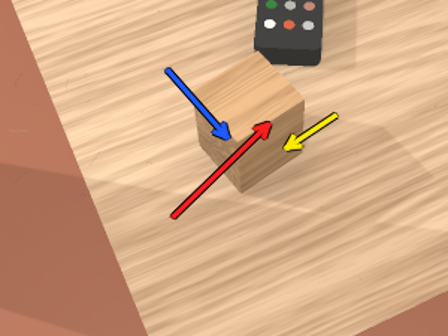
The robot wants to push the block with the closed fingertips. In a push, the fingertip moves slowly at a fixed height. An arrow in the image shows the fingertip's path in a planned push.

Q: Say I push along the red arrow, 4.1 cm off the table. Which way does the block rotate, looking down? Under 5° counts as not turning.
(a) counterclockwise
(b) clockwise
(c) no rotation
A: a
